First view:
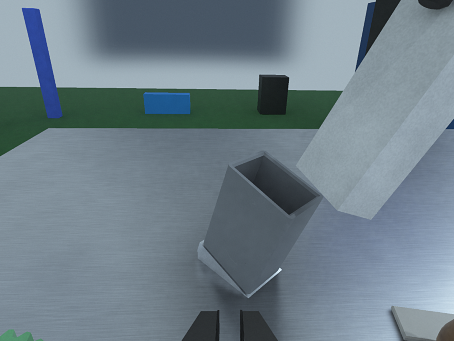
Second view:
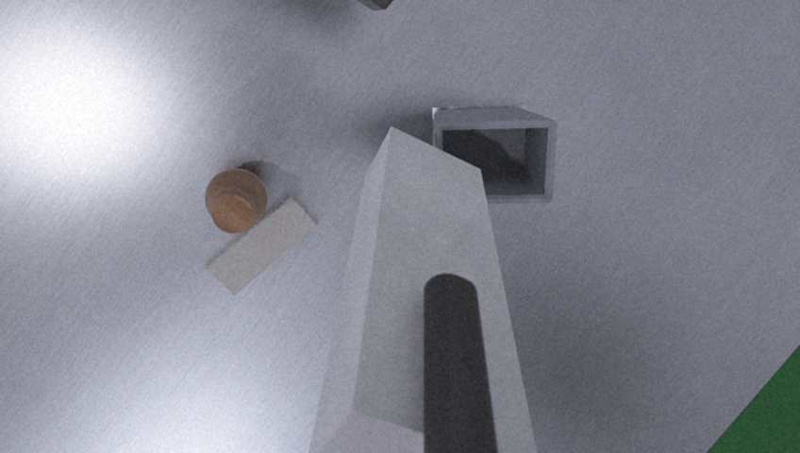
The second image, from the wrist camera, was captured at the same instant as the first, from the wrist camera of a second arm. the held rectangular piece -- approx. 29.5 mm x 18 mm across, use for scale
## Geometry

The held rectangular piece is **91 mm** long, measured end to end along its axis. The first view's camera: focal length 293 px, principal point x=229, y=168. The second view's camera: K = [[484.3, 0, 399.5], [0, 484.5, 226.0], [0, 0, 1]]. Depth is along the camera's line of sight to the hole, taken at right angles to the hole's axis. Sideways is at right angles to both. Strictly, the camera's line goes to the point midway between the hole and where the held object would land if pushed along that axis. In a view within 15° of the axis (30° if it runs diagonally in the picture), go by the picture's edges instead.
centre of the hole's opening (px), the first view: x=275, y=180
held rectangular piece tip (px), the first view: x=330, y=190
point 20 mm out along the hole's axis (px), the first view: x=292, y=144
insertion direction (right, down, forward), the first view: [-0.25, 0.76, 0.60]
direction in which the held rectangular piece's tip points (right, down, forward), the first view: [-0.44, 0.82, 0.37]
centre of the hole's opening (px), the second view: x=494, y=163
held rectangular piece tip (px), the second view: x=422, y=172
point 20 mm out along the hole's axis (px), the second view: x=502, y=175
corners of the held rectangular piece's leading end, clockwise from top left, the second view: x=391, y=126, x=480, y=169, x=449, y=213, x=365, y=175
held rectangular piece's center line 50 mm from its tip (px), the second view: x=421, y=284
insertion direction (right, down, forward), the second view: [0.07, -0.30, 0.95]
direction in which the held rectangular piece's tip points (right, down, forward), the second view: [0.04, -0.57, 0.82]
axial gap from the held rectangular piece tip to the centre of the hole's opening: 13.2 mm
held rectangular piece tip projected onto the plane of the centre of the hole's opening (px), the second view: x=423, y=164
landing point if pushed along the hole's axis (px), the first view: x=316, y=213

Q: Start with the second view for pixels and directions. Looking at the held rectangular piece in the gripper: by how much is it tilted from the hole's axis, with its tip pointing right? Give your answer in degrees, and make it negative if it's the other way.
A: -1.4

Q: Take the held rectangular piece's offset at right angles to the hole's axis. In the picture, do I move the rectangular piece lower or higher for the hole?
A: Move it higher in the picture.

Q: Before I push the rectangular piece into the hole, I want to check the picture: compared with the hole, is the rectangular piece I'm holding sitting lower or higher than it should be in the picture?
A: lower

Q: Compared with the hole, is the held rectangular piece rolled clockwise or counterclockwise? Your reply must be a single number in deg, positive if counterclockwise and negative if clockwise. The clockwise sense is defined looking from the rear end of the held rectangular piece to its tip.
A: -29.3

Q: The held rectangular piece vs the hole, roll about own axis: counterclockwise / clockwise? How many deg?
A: clockwise, 29.3 degrees

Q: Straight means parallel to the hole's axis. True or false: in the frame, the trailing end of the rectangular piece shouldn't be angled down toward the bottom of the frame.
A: True

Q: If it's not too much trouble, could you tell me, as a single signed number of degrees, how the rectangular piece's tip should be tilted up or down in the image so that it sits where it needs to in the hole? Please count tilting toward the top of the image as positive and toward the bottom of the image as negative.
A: -17.7°
